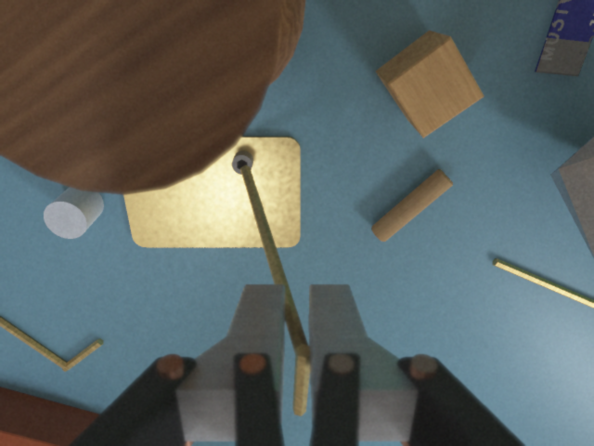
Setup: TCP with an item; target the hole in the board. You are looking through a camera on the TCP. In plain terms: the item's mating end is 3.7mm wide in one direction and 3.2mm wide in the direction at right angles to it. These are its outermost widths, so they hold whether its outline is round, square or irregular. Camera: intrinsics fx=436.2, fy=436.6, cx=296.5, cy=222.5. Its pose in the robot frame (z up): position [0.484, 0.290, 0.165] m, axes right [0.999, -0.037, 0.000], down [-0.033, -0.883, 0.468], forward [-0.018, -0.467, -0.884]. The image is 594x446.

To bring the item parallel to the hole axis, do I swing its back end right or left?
left
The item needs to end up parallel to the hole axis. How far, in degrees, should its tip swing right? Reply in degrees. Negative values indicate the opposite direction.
19
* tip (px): (245, 169)
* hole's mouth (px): (241, 165)
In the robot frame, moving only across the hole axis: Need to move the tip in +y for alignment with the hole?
no
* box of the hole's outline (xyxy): [236, 159, 247, 170]
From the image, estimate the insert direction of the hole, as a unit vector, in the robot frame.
[0.00, 0.00, -1.00]
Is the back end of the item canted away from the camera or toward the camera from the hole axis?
away
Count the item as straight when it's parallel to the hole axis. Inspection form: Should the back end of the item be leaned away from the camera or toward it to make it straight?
The back end should be leaned 8° toward the camera.
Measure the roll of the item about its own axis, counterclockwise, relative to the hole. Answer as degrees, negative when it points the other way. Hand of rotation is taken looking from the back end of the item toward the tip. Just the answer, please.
0
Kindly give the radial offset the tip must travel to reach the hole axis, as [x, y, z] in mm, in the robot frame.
[-2.7, -2.6, 0.0]
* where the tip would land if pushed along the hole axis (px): (248, 158)
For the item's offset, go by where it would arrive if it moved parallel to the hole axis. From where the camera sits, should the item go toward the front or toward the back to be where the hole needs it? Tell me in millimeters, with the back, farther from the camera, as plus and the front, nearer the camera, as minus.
+3.4 mm
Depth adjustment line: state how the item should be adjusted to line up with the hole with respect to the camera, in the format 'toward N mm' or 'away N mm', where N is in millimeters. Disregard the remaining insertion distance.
away 3.4 mm
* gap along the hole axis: 11.4 mm
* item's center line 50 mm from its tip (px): (277, 271)
